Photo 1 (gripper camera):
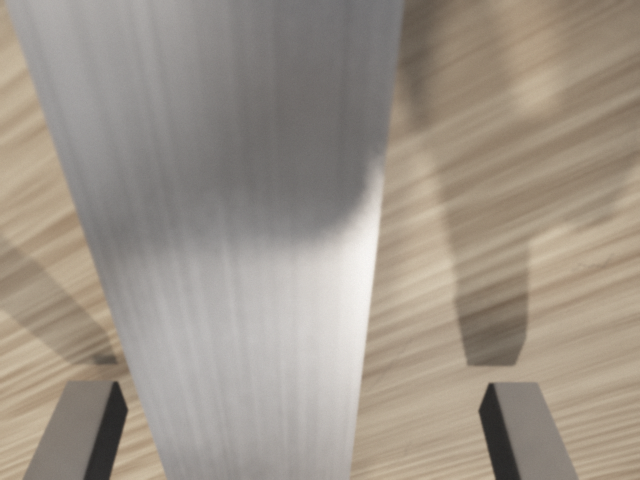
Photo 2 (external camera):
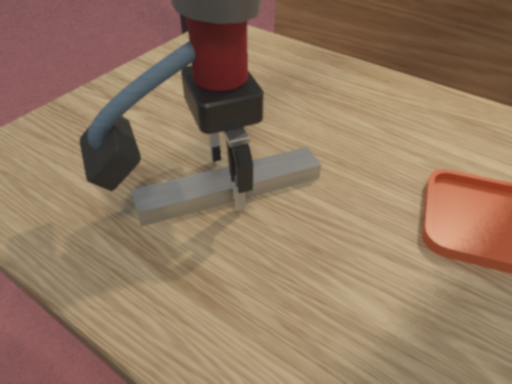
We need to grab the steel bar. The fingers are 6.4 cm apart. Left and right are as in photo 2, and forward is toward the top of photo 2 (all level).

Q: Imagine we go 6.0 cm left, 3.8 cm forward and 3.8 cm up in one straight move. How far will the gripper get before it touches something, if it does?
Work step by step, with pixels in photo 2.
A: Path of the gripper's tip: (227, 181) to (166, 127)
Height above the table: 0.6 cm to 4.3 cm
After 1.3 cm, a finger hits the steel bar at (222, 190).
Answer: About 1.3 cm
